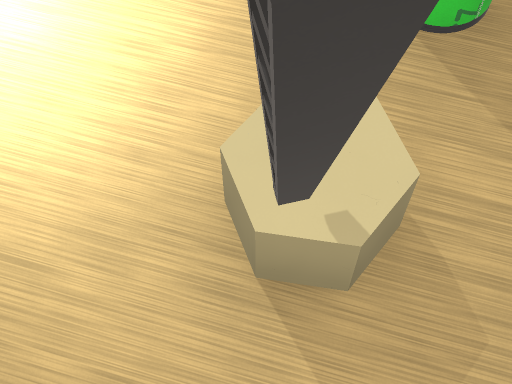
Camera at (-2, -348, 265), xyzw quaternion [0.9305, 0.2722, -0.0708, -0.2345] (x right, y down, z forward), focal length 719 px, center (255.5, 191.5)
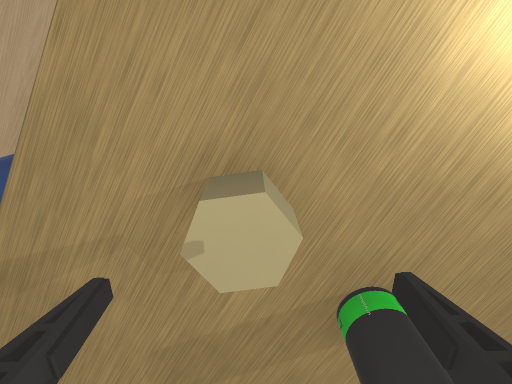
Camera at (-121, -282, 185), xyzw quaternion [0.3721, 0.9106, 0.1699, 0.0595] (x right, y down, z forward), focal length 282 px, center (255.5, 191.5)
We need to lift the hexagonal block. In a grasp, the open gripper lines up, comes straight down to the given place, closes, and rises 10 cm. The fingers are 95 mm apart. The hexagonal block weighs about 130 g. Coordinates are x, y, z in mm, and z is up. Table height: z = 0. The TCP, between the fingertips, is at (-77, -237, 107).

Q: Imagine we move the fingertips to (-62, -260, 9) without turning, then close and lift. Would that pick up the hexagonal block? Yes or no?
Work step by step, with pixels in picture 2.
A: Open fingertips: (137, 180) and (282, 178)
Their height above the table: 9 mm
Way in: clear.
The fingers overlap it by 34 mm from their tips.
They meet a corner or a slope.
That's too steep for friction to hold.
Answer: No

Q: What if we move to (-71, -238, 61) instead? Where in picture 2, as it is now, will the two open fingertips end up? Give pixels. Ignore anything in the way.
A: (144, 231) and (337, 228)
